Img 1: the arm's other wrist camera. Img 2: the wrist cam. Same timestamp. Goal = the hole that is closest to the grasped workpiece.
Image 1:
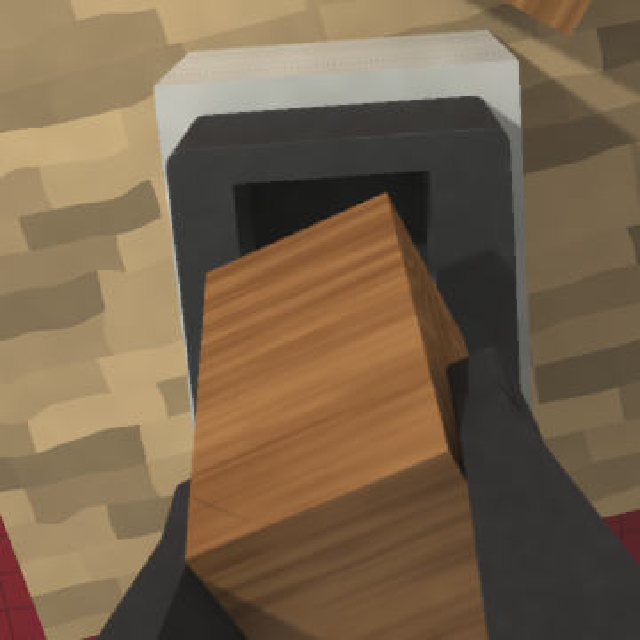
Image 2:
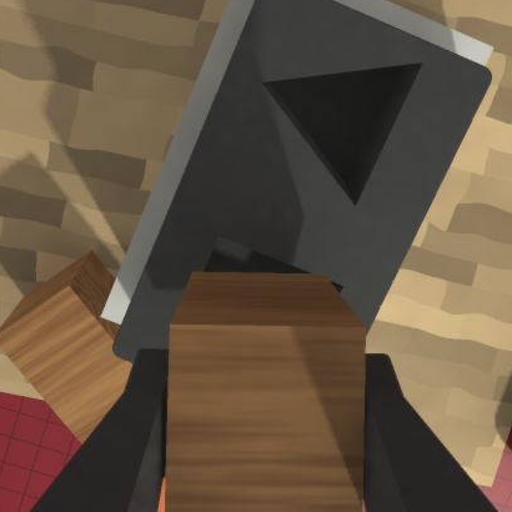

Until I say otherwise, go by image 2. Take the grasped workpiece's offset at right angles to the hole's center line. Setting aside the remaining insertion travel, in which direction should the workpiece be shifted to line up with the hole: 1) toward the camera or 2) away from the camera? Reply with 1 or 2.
2
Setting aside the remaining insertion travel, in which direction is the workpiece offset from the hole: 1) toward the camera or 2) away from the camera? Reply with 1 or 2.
1
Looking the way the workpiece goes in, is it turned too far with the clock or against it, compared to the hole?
Against it
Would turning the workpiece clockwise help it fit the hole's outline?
Yes.
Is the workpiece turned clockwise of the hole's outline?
No.
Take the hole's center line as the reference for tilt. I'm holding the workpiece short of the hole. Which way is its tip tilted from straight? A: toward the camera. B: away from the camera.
B
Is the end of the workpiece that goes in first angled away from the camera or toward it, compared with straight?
away
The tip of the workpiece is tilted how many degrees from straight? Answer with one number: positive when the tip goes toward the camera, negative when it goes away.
-14°
